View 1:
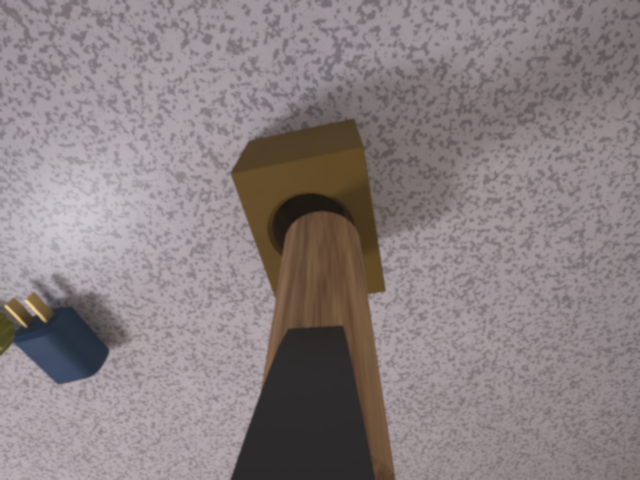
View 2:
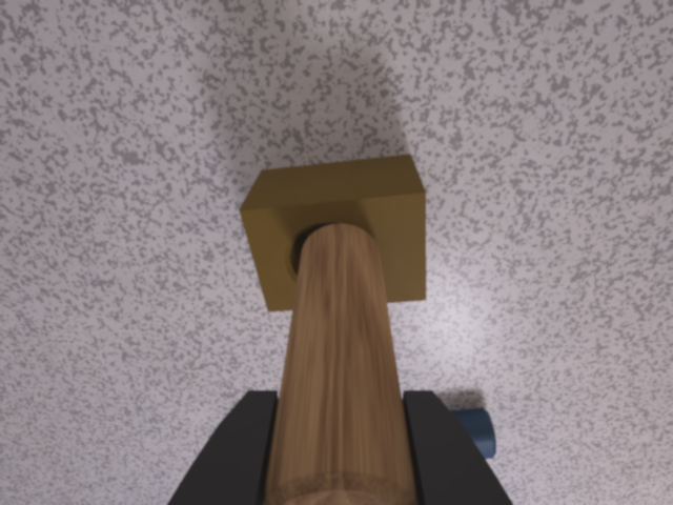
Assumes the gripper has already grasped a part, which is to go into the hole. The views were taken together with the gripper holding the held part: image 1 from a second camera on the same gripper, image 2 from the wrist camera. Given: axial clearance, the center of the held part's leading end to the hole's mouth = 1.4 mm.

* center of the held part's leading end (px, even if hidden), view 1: (322, 241)
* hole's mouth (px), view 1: (310, 230)
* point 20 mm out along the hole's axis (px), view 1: (309, 260)
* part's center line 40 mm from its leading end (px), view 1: (322, 314)
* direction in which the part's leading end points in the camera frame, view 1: [0.00, -0.53, 0.85]
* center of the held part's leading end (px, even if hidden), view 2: (340, 254)
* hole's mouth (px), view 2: (329, 261)
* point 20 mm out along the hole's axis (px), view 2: (325, 294)
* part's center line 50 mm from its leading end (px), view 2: (340, 359)
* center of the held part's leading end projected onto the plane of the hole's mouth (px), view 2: (340, 252)
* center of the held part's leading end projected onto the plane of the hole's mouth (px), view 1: (322, 239)

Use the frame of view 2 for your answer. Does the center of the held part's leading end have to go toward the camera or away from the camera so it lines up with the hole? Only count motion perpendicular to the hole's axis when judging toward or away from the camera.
away

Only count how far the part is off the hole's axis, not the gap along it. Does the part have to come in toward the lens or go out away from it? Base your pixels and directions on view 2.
out

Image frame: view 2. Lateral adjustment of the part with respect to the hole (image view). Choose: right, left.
Left

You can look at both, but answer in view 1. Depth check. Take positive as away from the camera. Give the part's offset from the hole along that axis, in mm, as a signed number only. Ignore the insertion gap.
+3.9

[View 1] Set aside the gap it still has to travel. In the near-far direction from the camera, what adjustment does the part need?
Move it nearer the camera.
